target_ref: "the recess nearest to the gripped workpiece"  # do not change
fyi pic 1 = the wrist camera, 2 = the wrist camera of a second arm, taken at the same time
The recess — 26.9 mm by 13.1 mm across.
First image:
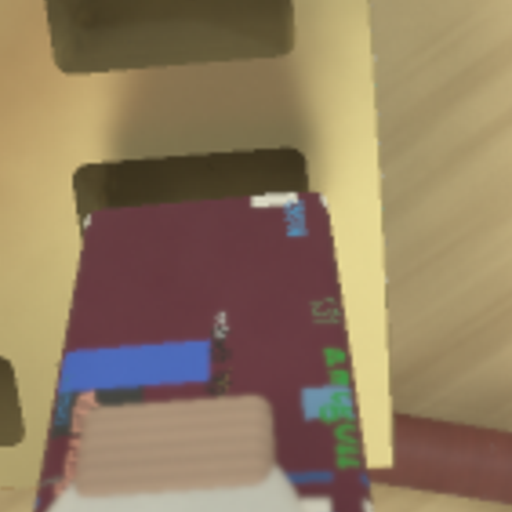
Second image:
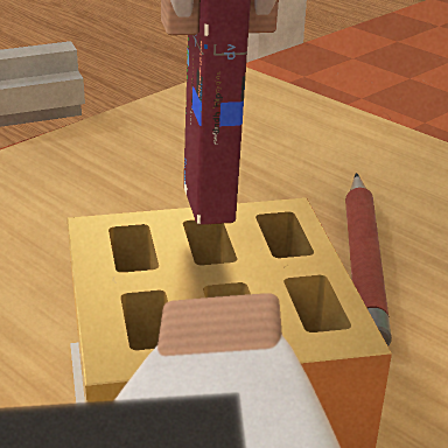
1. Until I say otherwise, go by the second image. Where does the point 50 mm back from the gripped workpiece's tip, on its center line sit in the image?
(216, 41)
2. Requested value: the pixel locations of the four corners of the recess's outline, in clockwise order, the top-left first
(181, 220), (221, 217), (238, 262), (195, 265)
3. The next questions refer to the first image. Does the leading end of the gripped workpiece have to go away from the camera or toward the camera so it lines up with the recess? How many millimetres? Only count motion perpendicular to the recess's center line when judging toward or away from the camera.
Away, 0.3 mm
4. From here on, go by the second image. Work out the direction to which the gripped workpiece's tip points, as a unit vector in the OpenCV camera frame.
[-0.02, 0.81, 0.59]
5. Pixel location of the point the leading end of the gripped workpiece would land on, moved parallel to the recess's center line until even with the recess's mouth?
(208, 236)
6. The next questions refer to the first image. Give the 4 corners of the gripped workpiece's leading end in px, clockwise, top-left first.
(91, 213), (320, 194), (326, 283), (105, 301)
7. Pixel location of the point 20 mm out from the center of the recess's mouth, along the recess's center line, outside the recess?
(184, 282)
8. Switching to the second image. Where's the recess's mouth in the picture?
(209, 240)
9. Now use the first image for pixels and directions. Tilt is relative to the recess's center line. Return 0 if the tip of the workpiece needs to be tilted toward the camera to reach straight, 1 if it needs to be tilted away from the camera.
1
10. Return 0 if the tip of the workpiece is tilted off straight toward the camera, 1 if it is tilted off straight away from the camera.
0
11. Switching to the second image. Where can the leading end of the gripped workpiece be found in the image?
(208, 204)
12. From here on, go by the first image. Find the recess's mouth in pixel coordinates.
(192, 208)
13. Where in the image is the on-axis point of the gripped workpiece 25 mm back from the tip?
(209, 365)
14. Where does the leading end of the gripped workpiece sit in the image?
(210, 248)
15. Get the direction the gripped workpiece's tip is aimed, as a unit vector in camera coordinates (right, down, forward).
[0.07, -0.56, 0.82]
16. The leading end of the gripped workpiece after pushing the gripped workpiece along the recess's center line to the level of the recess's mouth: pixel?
(213, 207)
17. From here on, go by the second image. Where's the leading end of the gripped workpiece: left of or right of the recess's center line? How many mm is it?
Left, 0.3 mm
